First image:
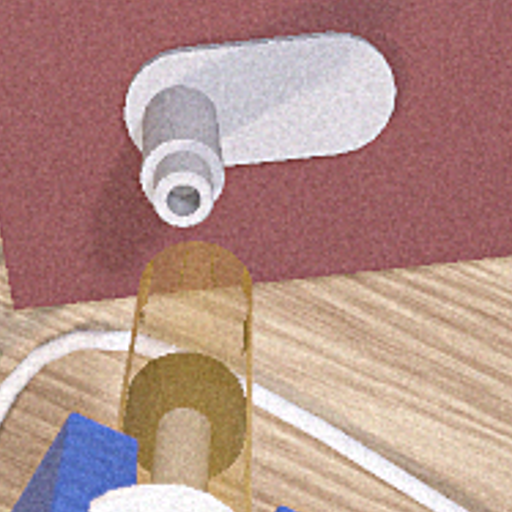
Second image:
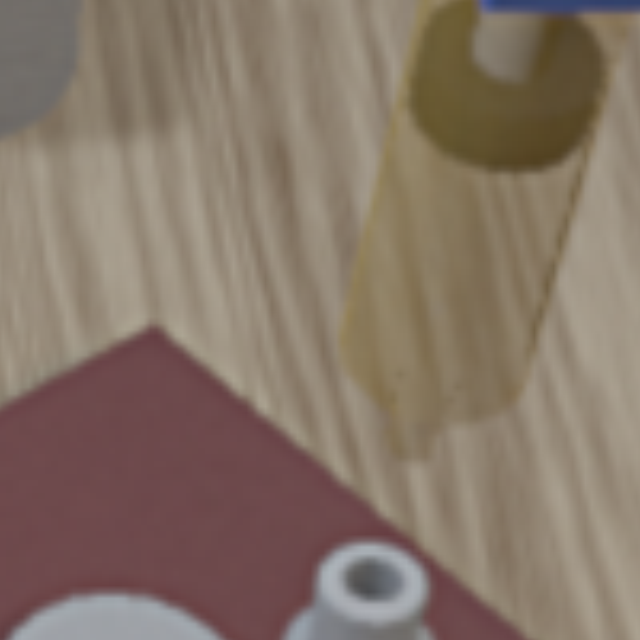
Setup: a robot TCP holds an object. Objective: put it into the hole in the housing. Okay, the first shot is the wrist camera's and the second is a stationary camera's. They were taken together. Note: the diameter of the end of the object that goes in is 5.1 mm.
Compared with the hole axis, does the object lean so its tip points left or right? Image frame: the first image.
Right
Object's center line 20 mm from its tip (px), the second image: [453, 281]
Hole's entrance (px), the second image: [373, 580]

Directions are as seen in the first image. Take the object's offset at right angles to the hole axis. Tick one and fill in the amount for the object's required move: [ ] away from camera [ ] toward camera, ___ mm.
Toward camera, 4 mm
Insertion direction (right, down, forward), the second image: [-0.03, 0.62, 0.78]
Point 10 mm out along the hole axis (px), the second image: [387, 499]
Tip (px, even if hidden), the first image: [199, 256]
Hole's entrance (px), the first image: [183, 200]
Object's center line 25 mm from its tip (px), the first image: [191, 342]
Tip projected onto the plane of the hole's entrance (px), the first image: [197, 220]

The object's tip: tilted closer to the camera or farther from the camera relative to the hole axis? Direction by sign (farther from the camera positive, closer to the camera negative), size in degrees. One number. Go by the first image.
-1
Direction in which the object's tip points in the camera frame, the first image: [0.02, -0.38, 0.92]
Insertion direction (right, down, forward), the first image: [-0.05, -0.37, 0.93]
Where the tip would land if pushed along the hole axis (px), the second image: [391, 550]
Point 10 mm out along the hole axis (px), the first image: [184, 227]
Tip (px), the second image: [409, 445]

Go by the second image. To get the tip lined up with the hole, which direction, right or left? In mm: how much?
1 mm left
